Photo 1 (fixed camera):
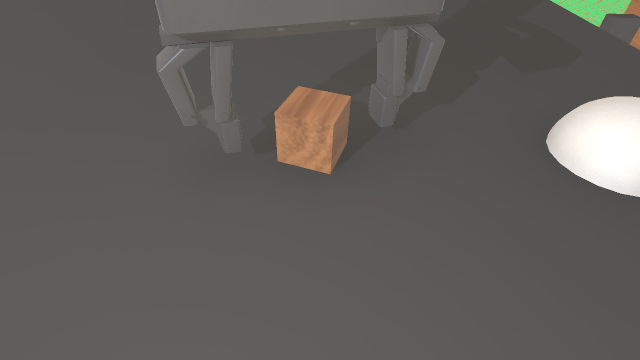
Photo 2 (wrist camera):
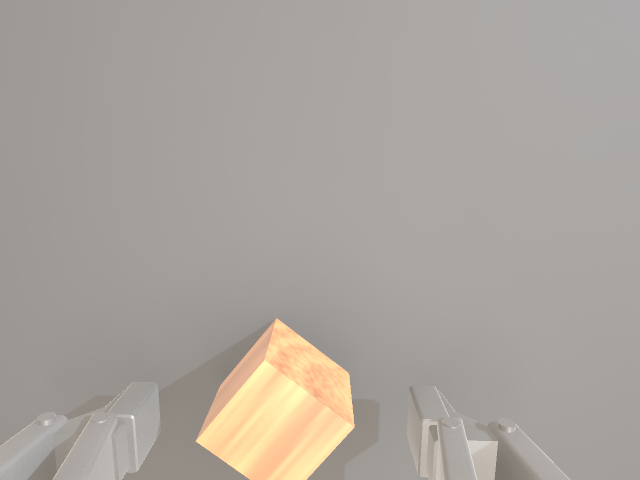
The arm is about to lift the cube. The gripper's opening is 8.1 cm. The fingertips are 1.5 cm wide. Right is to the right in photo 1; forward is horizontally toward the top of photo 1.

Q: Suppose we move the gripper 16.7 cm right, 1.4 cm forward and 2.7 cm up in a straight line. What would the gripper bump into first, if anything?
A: The cube
